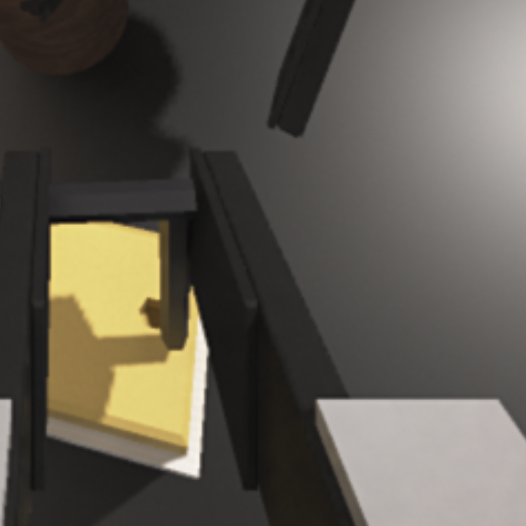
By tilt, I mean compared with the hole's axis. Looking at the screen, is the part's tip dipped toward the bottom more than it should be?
Yes

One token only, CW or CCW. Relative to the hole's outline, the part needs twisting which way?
CW

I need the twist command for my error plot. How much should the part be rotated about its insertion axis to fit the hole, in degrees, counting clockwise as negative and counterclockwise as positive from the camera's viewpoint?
-13°

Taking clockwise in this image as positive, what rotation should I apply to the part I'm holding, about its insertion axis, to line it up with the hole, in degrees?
+13°

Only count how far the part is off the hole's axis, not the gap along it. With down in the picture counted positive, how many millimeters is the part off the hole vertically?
4 mm

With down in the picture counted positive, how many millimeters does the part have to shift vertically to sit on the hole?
-4 mm

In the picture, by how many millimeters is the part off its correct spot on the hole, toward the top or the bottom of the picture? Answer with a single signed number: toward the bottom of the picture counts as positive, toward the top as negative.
+4 mm

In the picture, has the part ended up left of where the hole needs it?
No

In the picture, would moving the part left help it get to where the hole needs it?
Yes
